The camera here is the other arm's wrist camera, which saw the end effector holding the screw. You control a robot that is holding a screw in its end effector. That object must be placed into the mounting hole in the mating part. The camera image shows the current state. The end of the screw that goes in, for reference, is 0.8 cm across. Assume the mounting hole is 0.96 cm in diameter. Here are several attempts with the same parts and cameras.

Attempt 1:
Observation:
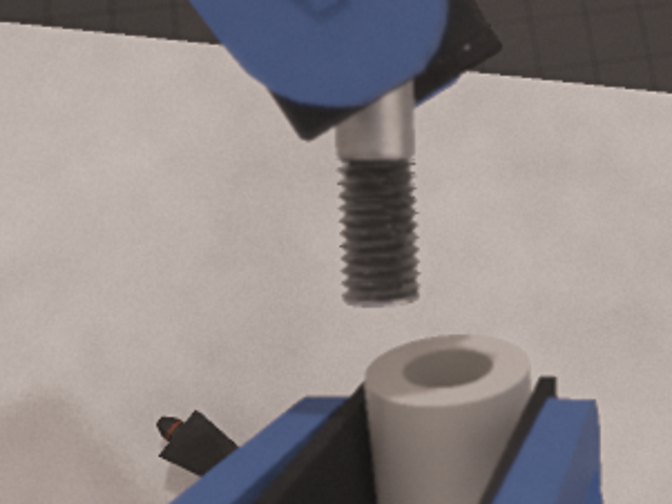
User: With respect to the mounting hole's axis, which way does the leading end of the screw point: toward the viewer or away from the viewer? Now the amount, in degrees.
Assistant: 11 degrees toward
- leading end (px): [382, 300]
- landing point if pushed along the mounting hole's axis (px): [389, 377]
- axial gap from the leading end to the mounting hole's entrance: 0.0088 m

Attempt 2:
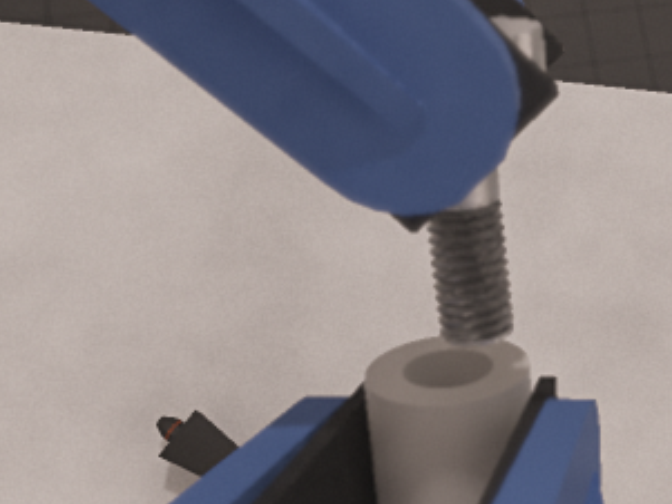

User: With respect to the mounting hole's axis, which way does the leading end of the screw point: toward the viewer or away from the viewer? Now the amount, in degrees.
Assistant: 2 degrees toward
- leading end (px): [477, 333]
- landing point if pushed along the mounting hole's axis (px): [480, 366]
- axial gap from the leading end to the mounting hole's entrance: 0.0040 m

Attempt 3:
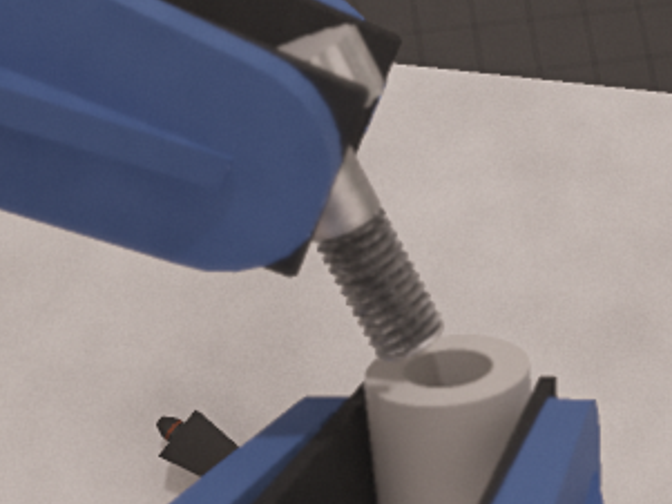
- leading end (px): [412, 341]
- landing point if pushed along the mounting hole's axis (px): [414, 369]
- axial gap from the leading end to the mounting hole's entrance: 0.0032 m

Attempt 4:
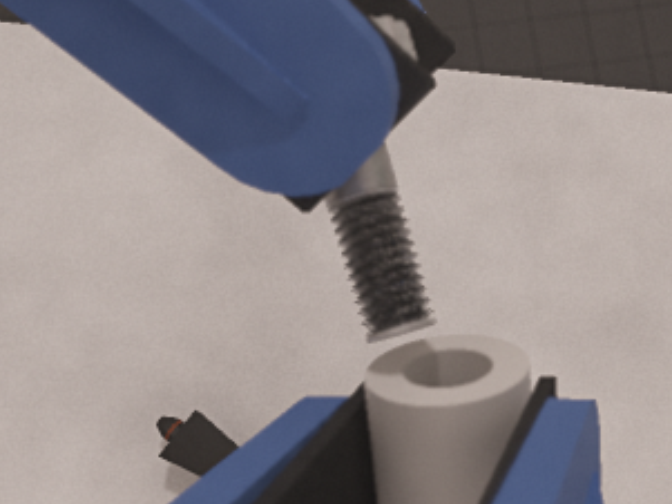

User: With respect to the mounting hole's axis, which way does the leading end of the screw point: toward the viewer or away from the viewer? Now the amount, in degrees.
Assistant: 26 degrees toward
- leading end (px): [402, 333]
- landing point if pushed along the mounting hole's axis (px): [405, 365]
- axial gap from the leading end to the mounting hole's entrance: 0.0039 m

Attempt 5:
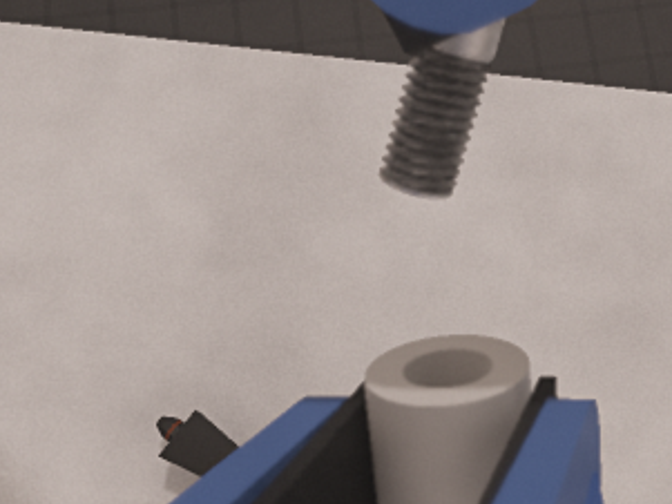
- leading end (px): [415, 186]
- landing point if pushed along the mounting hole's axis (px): [430, 361]
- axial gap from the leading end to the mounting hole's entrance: 0.0199 m

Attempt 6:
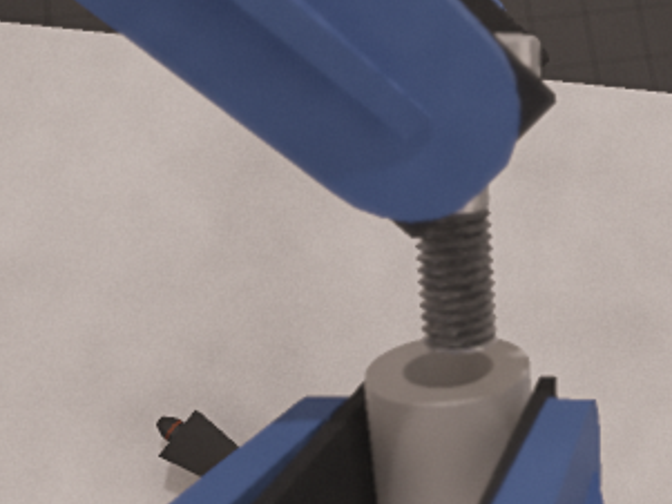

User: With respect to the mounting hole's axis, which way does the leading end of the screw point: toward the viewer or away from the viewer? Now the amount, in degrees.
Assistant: 7 degrees toward
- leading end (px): [460, 343]
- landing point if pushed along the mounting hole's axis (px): [462, 367]
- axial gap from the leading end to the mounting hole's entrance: 0.0028 m

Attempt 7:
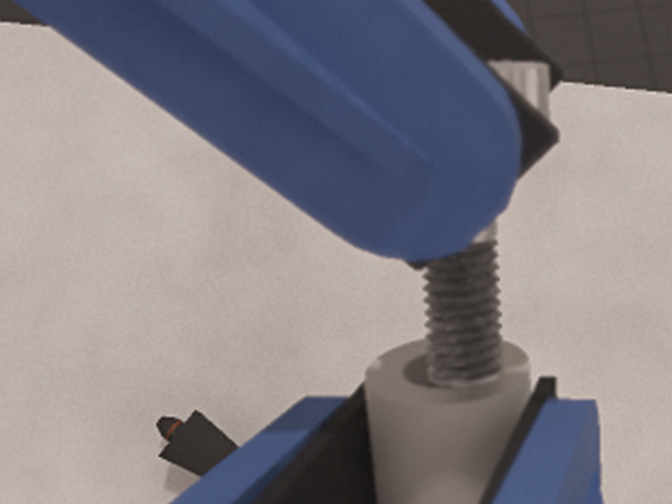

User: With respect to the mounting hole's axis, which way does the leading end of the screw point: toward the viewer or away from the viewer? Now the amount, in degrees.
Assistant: 8 degrees toward
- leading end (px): [466, 375]
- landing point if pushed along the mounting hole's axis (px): [466, 381]
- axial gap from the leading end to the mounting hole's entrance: 0.0007 m

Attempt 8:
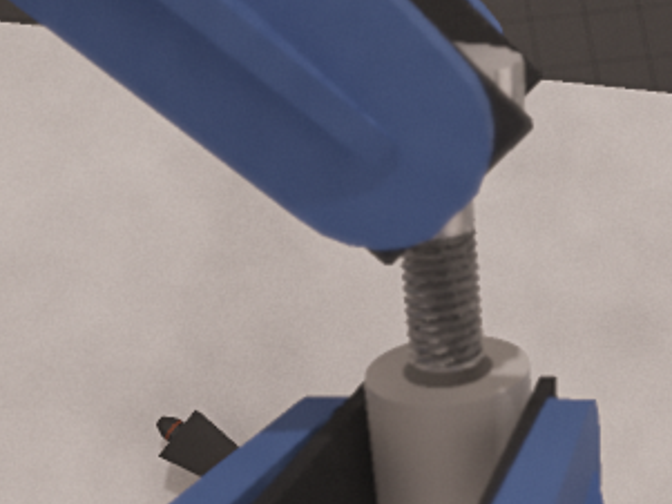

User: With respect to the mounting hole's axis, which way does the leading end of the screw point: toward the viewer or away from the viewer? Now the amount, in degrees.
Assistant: 0 degrees
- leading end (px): [447, 357]
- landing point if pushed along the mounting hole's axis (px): [448, 368]
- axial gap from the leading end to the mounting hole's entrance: 0.0012 m
